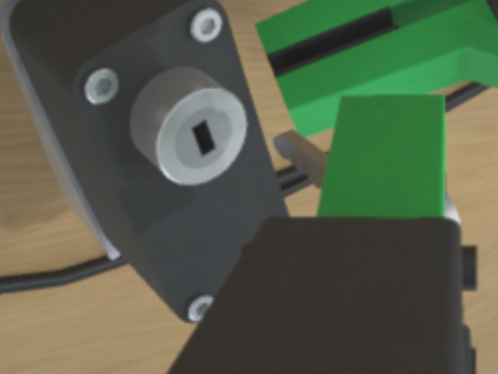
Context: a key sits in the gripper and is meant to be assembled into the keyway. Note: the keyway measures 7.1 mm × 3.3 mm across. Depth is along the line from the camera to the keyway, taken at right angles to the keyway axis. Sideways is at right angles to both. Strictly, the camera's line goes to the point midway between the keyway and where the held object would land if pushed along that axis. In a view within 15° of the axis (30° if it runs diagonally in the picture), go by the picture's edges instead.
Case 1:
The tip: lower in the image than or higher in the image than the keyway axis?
higher
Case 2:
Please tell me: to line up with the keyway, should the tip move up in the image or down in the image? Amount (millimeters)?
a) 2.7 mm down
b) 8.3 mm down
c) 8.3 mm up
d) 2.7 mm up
b
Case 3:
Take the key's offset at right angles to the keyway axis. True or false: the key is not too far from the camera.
False
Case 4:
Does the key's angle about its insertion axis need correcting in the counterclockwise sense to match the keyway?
Yes.
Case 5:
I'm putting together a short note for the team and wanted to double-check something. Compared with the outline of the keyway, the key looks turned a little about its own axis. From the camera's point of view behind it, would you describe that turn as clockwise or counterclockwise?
Clockwise
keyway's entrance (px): (203, 138)
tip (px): (278, 139)
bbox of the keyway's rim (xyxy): [191, 119, 216, 157]
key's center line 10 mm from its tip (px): (311, 163)
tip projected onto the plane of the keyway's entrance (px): (252, 120)
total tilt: 1.1 degrees
